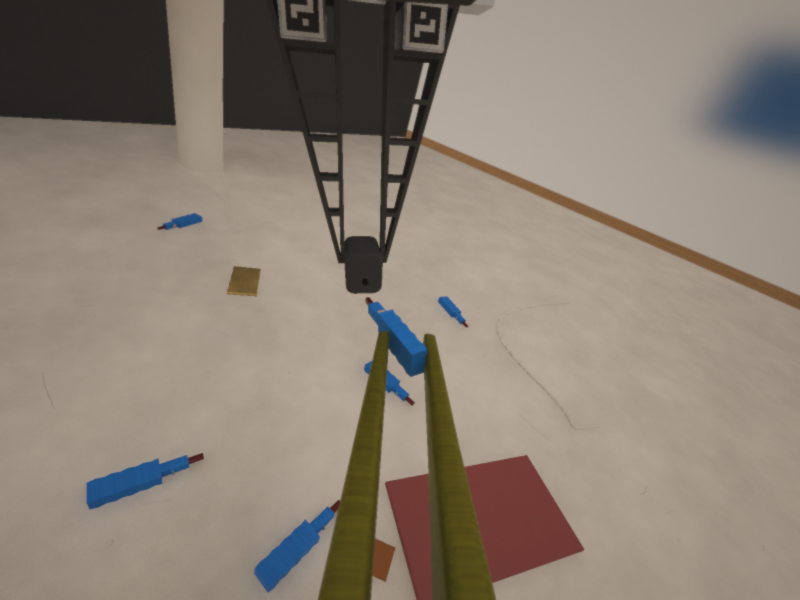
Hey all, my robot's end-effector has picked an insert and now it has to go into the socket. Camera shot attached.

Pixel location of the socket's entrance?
x=365, y=282
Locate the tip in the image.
x=367, y=300
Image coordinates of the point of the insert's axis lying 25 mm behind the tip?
x=388, y=326
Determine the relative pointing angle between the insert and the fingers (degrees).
28
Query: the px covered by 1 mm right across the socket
1.9
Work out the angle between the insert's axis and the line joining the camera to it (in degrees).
37
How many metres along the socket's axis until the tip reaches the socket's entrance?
0.0143 m
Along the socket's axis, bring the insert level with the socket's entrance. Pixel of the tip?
x=365, y=286
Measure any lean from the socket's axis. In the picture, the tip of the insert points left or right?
left
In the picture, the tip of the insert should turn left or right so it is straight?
right
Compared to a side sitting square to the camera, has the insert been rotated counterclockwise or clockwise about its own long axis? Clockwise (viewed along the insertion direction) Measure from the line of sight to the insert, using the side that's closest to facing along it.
Clockwise
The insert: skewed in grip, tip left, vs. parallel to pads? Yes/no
Yes
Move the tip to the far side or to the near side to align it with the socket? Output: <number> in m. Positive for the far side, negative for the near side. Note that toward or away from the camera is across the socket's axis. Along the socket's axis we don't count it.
-0.0023
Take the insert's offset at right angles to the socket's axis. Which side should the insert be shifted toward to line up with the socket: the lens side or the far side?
the lens side
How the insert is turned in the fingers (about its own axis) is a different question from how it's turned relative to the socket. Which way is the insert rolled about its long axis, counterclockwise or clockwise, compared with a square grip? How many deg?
Unclear from this view: somewhere between 11° clockwise and 24° counterclockwise. A closer look or another angle would help.
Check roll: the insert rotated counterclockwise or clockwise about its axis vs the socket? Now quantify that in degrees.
Unclear from this view: probably between 5° clockwise and 31° counterclockwise. A closer look or another angle would help.
